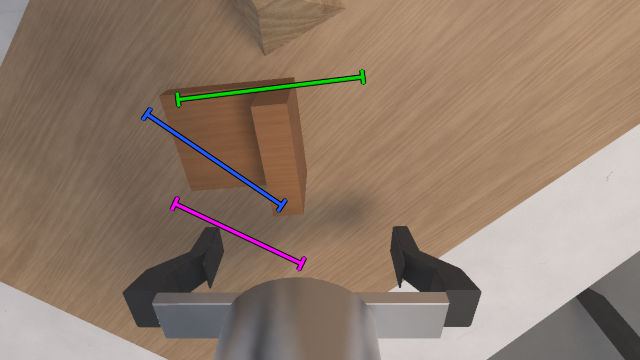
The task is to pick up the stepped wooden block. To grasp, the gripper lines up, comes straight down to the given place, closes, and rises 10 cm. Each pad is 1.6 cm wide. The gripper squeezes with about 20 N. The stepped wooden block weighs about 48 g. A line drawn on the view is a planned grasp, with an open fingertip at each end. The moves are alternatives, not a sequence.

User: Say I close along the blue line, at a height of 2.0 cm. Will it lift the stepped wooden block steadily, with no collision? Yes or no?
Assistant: No

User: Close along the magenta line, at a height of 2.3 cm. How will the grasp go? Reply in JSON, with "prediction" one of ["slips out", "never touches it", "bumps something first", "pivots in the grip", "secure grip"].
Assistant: {"prediction": "never touches it"}
